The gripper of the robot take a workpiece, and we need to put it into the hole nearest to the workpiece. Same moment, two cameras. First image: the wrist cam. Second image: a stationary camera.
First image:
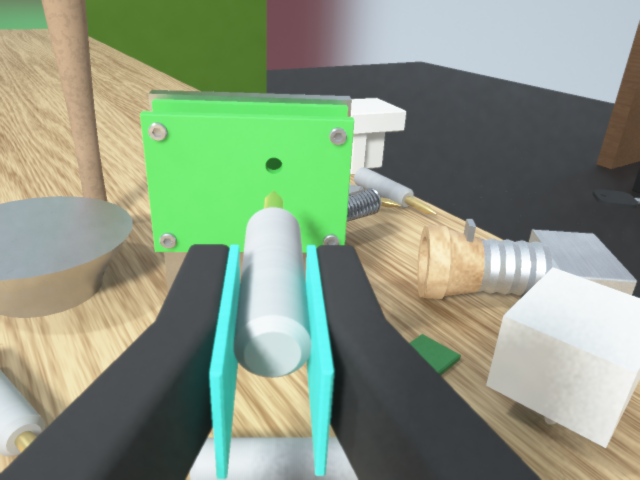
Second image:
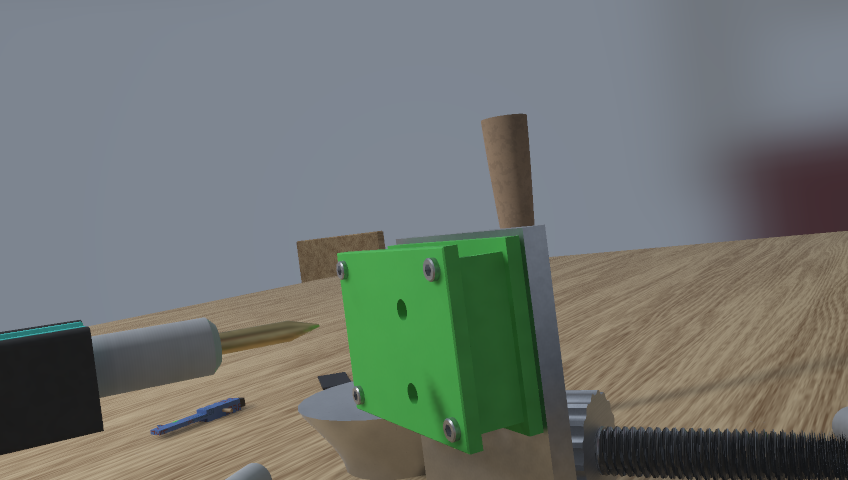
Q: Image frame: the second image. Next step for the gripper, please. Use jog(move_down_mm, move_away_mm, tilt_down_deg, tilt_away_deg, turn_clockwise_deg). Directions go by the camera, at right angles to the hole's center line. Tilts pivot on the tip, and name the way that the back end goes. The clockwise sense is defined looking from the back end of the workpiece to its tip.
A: jog(0.0, 0.0, 0, 0, 0)
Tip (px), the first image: (273, 191)
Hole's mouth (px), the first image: (273, 165)
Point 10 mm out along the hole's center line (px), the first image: (273, 175)
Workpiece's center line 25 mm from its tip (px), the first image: (273, 226)
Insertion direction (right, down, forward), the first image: [-0.08, -0.46, 0.89]
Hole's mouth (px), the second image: (401, 309)
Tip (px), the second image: (318, 325)
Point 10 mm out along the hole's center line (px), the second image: (369, 316)
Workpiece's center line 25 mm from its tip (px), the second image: (223, 343)
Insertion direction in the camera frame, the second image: [0.88, -0.12, 0.46]
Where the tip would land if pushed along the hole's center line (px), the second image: (401, 309)
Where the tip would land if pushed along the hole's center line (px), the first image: (273, 165)
